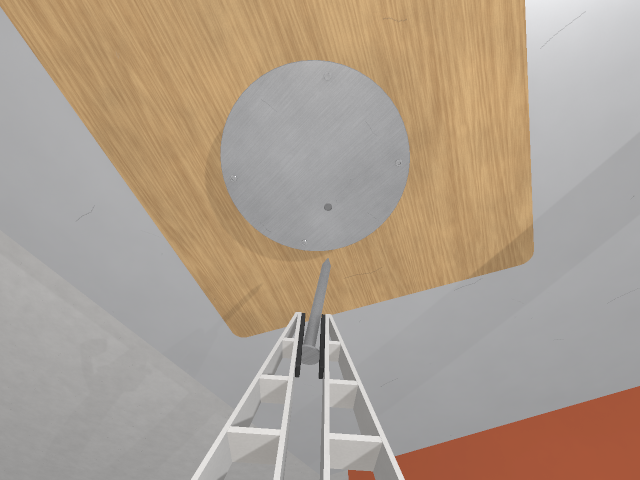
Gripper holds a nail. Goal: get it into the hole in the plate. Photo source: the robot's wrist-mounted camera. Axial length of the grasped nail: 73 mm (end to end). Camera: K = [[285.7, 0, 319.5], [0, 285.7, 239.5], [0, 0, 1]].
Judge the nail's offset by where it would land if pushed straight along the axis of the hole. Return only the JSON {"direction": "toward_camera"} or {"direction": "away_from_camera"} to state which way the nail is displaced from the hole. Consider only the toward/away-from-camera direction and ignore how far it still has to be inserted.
{"direction": "away_from_camera"}

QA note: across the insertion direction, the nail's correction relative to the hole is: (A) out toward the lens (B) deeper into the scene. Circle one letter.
A

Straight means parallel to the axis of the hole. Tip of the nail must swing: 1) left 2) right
1

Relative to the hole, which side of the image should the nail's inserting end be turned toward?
Left

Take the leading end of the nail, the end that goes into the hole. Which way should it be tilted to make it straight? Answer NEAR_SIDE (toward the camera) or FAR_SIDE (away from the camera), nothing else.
FAR_SIDE
